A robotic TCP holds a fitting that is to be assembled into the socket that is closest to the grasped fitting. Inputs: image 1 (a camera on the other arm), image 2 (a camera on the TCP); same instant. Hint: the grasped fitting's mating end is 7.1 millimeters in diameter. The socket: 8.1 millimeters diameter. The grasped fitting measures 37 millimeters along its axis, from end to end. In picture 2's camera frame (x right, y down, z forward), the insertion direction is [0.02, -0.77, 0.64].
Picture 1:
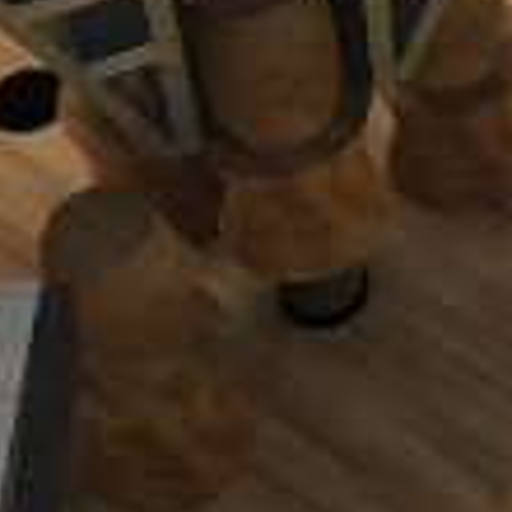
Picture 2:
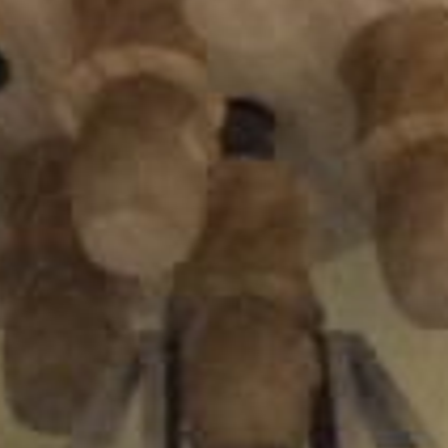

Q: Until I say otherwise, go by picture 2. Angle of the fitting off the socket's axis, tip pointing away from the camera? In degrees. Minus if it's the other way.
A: 0.2
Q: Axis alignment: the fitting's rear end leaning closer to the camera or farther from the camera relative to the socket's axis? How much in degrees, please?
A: Closer, 0.2°
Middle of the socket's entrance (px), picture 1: x=324, y=291
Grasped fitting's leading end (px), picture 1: x=323, y=281
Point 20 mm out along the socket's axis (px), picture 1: x=286, y=136
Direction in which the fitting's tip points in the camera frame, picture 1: [0.10, 0.69, 0.71]
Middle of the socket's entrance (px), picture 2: x=235, y=124
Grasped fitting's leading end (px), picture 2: x=236, y=133
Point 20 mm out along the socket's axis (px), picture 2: x=240, y=289
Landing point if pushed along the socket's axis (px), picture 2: x=236, y=124
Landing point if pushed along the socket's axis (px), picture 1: x=325, y=290
